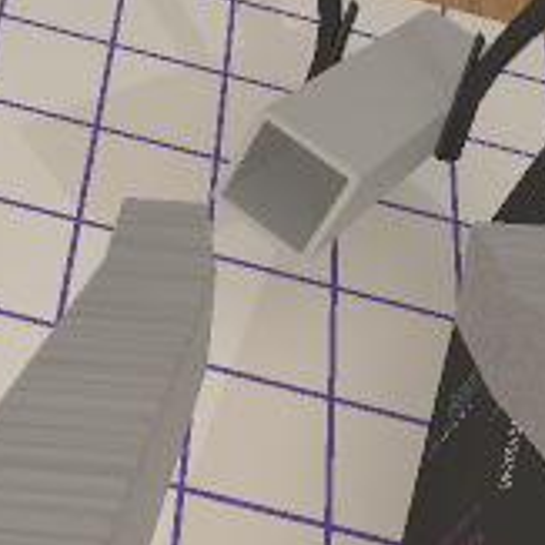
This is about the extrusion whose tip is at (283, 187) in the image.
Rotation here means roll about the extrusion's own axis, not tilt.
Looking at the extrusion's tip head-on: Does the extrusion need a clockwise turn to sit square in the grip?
No
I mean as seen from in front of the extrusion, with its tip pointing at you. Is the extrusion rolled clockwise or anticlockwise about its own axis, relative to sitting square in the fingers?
Clockwise
